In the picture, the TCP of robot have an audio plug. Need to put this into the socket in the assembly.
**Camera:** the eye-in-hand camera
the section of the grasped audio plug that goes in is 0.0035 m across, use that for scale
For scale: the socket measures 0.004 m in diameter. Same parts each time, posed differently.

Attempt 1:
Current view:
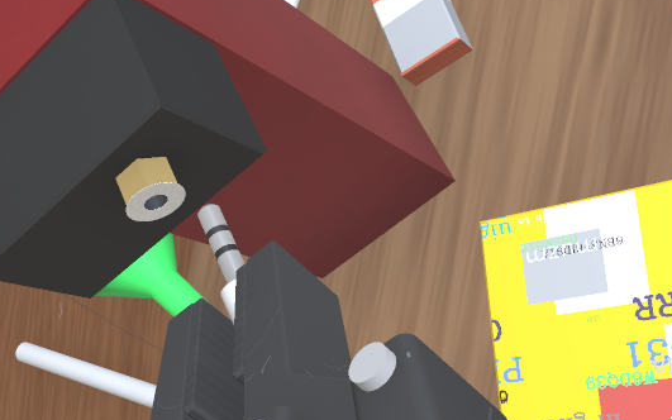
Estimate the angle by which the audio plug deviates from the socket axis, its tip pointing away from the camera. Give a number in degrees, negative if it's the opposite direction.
-1
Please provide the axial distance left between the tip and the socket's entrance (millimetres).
7.8

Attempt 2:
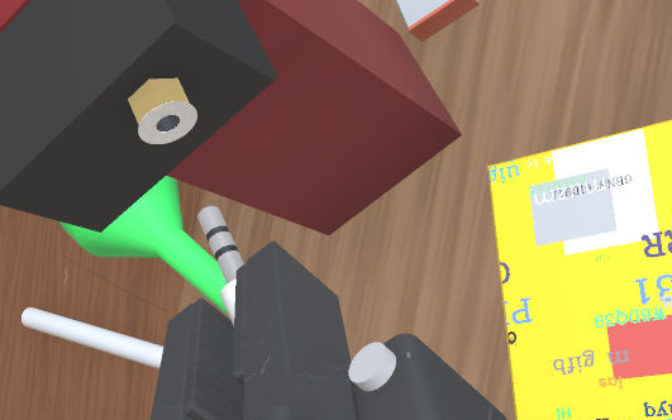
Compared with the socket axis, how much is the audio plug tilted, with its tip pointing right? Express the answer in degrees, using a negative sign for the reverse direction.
0
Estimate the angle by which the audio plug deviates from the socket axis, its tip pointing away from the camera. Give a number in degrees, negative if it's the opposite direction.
0
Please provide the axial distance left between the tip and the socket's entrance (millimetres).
17.5

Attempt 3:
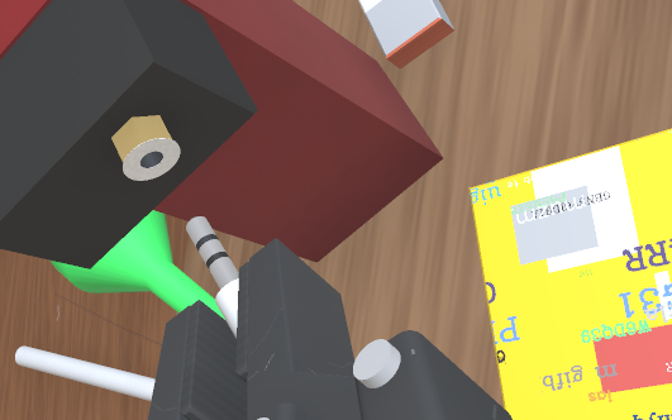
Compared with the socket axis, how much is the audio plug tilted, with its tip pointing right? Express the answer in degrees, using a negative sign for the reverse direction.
-3
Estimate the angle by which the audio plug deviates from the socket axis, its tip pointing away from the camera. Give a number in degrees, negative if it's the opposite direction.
+2
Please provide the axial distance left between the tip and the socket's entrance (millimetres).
15.7

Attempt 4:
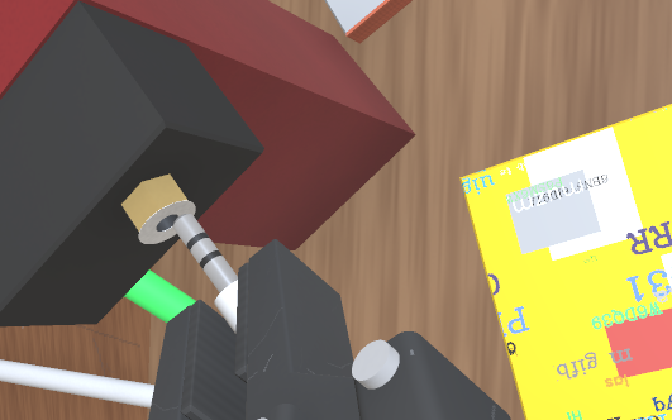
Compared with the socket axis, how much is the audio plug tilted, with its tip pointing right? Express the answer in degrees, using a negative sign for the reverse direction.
-1
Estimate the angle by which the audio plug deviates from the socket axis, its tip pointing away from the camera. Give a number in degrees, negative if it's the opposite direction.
-2
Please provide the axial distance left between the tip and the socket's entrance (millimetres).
1.9

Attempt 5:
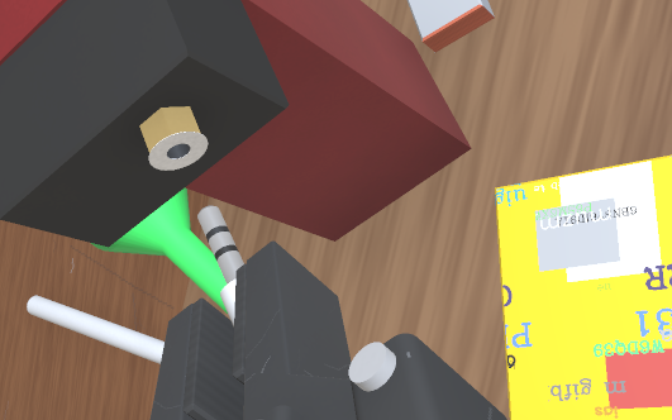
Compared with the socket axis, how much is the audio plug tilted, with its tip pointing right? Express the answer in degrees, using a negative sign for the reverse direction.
-2
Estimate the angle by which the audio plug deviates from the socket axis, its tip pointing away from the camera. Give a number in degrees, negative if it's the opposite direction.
+2
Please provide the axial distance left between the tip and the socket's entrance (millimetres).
14.0

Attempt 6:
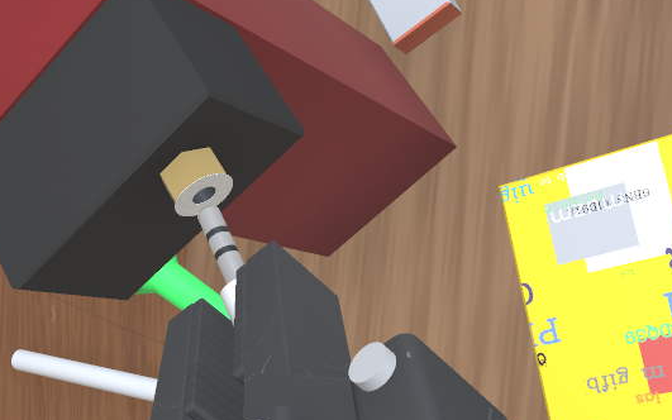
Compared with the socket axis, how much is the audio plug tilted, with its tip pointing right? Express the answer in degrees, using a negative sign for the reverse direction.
+6
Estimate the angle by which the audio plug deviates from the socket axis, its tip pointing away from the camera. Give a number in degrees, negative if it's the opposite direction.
+3
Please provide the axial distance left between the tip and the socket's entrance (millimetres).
2.9
